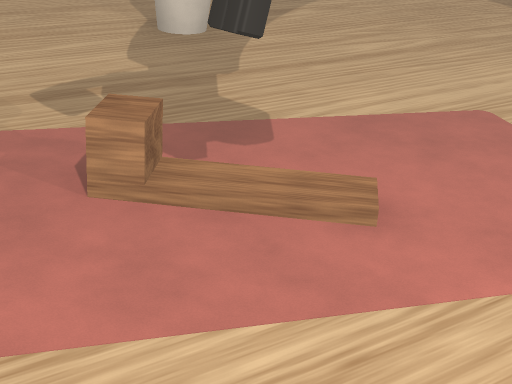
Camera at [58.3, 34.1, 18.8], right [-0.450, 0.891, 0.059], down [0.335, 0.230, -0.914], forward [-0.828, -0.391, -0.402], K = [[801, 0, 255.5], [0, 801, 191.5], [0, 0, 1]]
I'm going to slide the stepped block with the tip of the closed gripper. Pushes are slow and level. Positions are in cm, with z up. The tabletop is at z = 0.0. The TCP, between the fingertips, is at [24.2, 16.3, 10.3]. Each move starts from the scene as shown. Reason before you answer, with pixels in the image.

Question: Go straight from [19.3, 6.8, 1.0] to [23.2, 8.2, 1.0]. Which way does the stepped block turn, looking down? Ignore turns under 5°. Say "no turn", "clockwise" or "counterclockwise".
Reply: Center of mass: [191, 167]
Path: [129, 142] to [110, 166]
Looking along the push, its line passes 4.7 cm right of the center of mass.
Pushing on the right turns it counterclockwise.
Answer: counterclockwise

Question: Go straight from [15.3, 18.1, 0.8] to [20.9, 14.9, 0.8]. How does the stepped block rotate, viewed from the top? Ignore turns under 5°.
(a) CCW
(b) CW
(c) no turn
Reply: Center of mass: [191, 167]
Path: [321, 165] to [232, 183]
Looking along the push, its line passes 1.7 cm left of the center of mass.
Pushing on the left turns it clockwise.
Answer: b

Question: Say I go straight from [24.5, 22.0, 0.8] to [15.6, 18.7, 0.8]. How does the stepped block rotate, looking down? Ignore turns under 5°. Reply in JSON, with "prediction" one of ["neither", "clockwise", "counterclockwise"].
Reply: Center of mass: [191, 167]
Path: [322, 238] to [328, 169]
Looking along the push, its line passes 7.8 cm right of the center of mass.
Pushing on the right turns it counterclockwise.
Answer: {"prediction": "counterclockwise"}

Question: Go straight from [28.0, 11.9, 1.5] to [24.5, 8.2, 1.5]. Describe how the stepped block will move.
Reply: Center of mass: [191, 167]
Path: [113, 202] to [96, 166]
Looking along the push, its line passes 5.2 cm left of the center of mass.
Pushing on the left turns it clockwise.
Answer: It slides, and turns clockwise by about 25° (seen from above).

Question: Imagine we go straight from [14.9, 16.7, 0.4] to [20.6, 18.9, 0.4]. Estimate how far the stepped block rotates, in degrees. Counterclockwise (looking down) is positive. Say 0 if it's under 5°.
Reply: Center of mass: [191, 167]
Path: [302, 164] to [297, 204]
Looking along the push, its line passes 6.2 cm left of the center of mass.
Pushing on the left turns it clockwise.
Answer: -27
